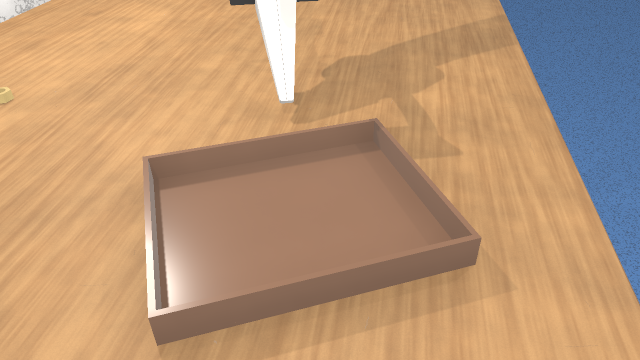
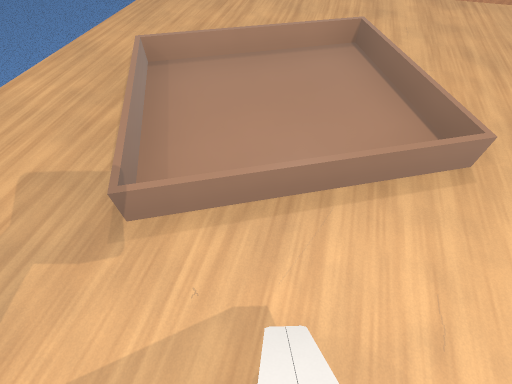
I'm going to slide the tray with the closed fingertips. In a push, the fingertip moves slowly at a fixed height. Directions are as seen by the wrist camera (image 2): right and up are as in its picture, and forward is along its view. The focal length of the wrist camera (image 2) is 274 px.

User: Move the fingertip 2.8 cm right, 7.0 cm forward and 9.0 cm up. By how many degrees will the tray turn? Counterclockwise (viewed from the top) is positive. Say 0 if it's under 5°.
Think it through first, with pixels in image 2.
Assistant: The push goes from (284, 333) to (319, 119).
In image 2, it goes mostly up.
The center of mass is at (276, 98). Projected to the push's height, it's at (277, 83).
The push's line passes right of the center of mass.
Pushing up, right of the center of mass, turns it counterclockwise.
Answer: 9
